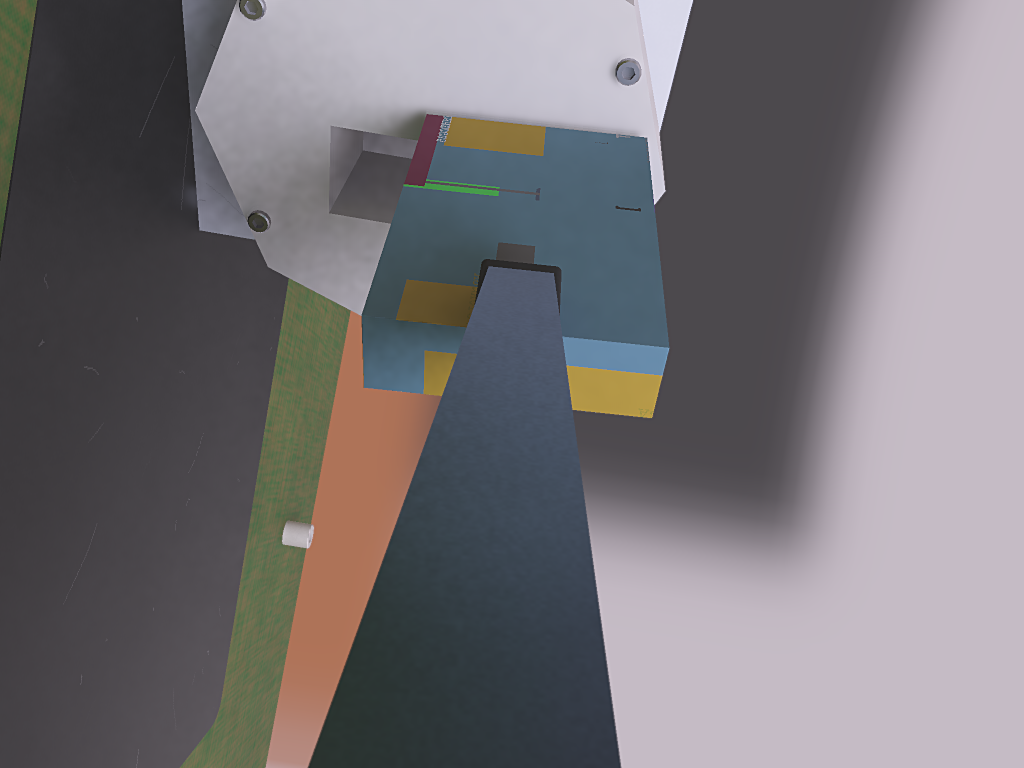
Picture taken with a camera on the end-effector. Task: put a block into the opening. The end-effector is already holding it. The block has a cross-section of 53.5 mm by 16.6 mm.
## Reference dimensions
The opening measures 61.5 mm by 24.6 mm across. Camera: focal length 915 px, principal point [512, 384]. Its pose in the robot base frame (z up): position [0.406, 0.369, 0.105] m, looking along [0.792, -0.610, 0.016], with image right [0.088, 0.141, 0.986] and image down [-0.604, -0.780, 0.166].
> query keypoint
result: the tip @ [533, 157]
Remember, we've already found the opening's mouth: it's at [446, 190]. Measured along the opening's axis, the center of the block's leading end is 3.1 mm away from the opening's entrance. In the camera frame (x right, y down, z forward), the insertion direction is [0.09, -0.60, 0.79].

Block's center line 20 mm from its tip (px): [529, 196]
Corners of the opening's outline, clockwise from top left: [330, 125], [572, 167], [555, 251], [328, 213]
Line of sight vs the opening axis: 27°
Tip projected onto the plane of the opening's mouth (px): [534, 152]
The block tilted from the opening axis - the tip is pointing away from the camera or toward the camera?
Toward
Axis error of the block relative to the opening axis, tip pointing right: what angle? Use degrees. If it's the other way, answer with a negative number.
-2
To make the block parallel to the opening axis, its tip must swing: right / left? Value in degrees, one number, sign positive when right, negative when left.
2
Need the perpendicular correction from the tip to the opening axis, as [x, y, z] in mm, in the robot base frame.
[0.0, -14.5, -20.8]
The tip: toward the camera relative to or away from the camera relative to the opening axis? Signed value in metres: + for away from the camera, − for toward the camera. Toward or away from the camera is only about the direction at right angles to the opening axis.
-0.0166
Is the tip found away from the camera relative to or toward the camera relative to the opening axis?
Toward
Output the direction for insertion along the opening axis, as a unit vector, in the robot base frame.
[1.00, 0.00, 0.00]
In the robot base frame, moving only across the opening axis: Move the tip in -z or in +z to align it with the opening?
-z
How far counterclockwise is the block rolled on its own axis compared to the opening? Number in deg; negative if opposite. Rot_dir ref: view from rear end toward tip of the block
3
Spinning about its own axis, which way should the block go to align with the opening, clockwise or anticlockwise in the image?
It should go clockwise.
